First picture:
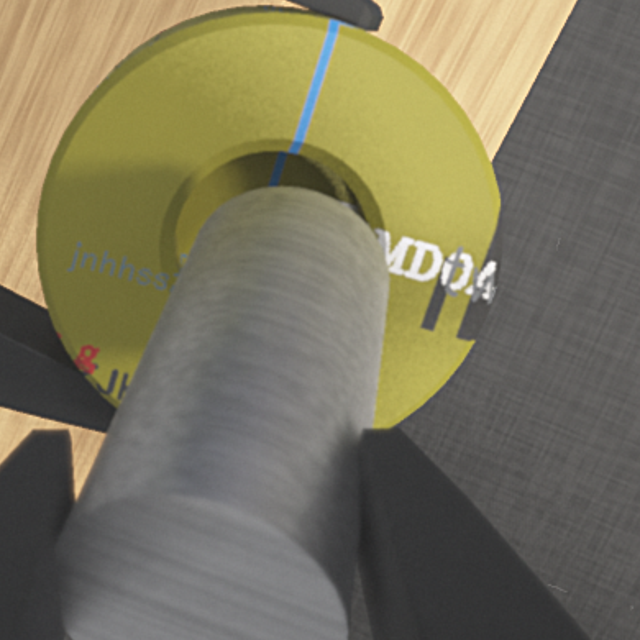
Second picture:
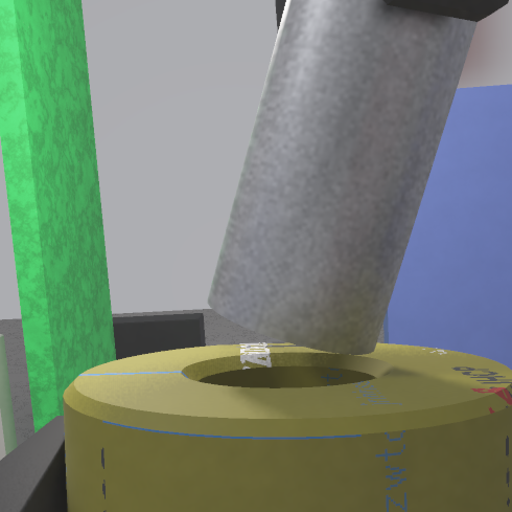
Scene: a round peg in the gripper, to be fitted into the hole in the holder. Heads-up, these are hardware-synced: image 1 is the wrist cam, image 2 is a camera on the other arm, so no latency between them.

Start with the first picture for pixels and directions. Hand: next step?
Swing the round peg's tail end 15° right and 11° towards the camera, pivoting on its tip. Move the round peg 1 mm left and 2 mm towards the camera. Then push it straight in.
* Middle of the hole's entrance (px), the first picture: (272, 250)
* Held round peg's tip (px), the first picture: (288, 275)
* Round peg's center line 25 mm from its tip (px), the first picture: (254, 393)
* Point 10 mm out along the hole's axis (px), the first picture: (277, 272)
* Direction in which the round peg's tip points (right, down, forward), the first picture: [0.25, -0.45, 0.86]
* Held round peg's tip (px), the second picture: (290, 322)
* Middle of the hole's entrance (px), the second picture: (286, 367)
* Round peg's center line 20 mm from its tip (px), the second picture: (328, 191)
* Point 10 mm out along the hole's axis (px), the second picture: (284, 299)
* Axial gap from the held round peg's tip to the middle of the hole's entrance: 6 mm
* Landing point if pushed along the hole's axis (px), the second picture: (291, 365)
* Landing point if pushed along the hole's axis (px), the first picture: (284, 261)
